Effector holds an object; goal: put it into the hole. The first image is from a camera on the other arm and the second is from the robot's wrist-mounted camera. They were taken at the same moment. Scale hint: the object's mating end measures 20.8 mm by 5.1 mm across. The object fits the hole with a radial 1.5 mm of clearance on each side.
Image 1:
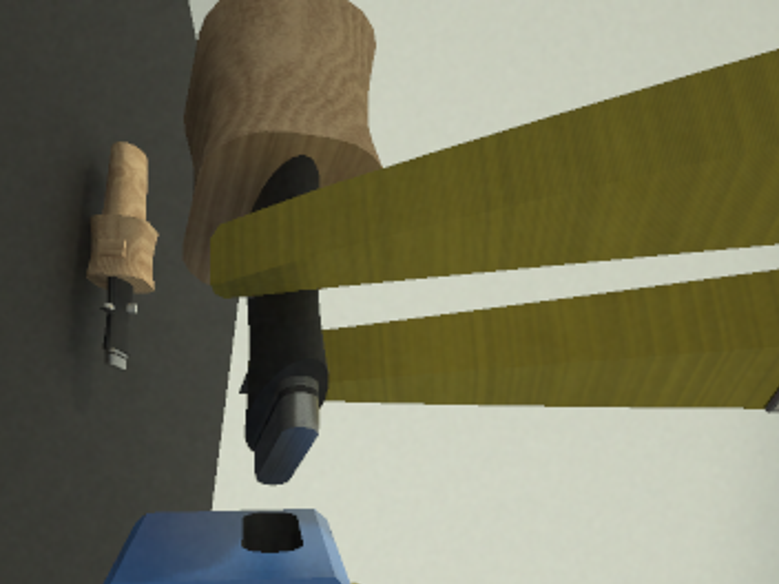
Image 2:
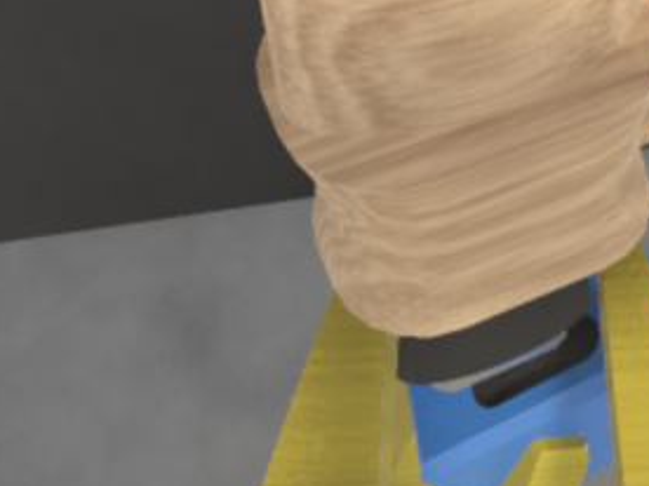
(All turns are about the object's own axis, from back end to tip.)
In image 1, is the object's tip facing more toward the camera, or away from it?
Toward
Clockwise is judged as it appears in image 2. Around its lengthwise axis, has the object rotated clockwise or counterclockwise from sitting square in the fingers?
Counterclockwise
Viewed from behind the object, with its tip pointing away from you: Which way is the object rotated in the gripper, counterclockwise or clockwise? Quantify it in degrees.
23 degrees counterclockwise
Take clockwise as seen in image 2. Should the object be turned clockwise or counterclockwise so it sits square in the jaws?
Clockwise
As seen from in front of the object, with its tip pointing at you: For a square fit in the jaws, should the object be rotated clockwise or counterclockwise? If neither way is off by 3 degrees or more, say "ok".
Counterclockwise
